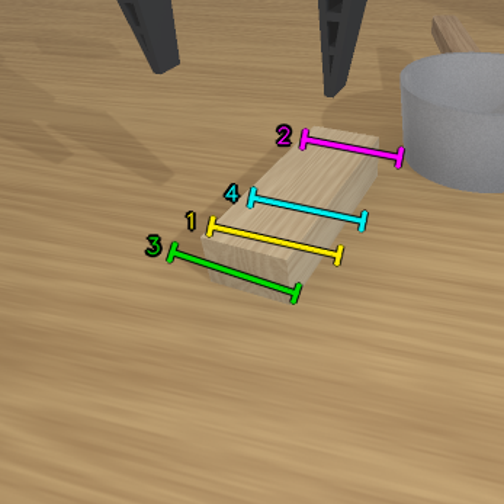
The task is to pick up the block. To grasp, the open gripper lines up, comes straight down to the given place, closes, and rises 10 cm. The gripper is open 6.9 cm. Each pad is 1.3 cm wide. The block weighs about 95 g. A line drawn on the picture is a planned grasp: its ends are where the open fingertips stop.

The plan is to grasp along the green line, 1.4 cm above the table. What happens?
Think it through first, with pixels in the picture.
Open fingertips: [172, 252] and [296, 293]
Way in: clear.
The fingers overlap it by 1.4 cm from their tips.
Width at the pads: 4.3 cm
Once gripped, the pads press on it head-on.
Weight: about 95 g
Center of mass: [304, 201], 6.3 cm horizontally from the middle of where it's gripped
The pads can hold that.
Answer: It's held firmly, and lifts cleanly.
